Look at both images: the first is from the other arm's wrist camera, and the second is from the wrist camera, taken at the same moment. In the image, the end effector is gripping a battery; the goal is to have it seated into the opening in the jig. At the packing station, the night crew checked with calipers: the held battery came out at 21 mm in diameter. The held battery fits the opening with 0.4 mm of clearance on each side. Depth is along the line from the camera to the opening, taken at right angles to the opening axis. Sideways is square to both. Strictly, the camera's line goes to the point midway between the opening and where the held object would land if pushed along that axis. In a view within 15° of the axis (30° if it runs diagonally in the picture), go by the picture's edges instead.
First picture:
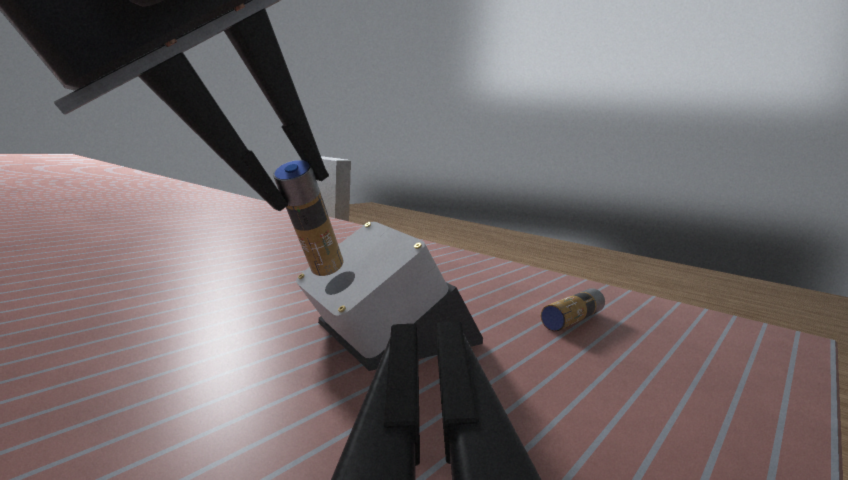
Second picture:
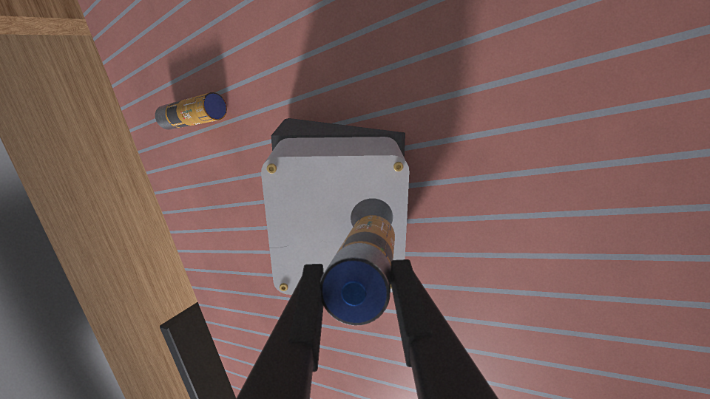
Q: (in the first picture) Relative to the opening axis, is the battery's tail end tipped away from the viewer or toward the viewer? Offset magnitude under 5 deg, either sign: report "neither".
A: toward
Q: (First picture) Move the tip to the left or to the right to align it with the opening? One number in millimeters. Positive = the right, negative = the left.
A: 0
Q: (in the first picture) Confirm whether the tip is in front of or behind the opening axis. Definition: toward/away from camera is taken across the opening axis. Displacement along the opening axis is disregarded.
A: behind
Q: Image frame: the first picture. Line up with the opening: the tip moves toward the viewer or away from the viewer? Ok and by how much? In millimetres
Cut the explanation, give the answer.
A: toward, 3 mm
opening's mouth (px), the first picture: (340,282)
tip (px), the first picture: (327,264)
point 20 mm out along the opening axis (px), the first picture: (323,259)
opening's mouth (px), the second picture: (371,217)
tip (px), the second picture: (373,236)
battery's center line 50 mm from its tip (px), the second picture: (361,270)
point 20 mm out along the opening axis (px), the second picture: (374,236)
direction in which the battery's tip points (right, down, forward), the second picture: [0.13, -0.13, 0.98]
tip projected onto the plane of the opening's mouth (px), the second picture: (371,223)
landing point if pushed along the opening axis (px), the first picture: (338,281)
